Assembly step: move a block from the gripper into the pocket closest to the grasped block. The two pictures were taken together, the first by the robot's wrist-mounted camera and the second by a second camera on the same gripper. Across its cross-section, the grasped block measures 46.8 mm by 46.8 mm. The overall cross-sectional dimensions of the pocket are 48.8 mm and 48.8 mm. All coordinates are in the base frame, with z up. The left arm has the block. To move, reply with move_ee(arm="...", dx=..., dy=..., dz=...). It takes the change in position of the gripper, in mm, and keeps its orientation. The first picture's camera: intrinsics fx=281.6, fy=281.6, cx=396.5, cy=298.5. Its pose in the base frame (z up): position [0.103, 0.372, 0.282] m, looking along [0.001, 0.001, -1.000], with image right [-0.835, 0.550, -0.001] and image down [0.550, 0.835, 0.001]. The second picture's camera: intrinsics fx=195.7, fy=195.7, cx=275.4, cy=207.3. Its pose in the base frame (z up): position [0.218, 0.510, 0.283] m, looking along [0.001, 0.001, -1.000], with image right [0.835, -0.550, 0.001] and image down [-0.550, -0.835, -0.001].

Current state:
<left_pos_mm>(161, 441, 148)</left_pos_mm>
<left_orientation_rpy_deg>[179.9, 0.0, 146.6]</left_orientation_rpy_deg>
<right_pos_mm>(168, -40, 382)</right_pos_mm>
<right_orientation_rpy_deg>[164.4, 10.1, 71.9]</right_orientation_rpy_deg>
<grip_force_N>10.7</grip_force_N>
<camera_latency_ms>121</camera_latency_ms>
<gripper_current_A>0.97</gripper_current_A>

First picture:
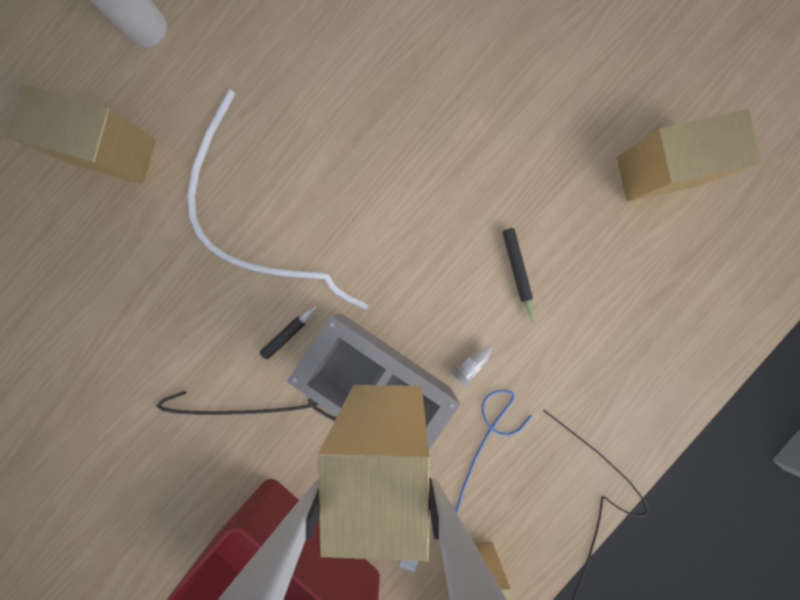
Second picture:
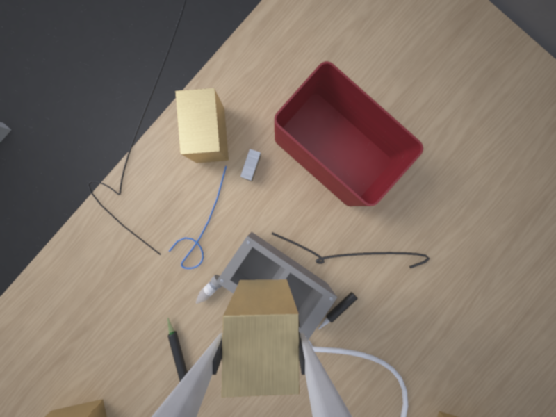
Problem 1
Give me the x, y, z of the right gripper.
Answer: (168, -40, 382)

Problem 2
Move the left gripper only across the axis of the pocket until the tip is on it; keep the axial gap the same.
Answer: move_ee(arm="left", dx=0, dy=17, dz=0)

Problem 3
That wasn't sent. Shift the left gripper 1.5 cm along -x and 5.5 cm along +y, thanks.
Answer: move_ee(arm="left", dx=-15, dy=55, dz=0)
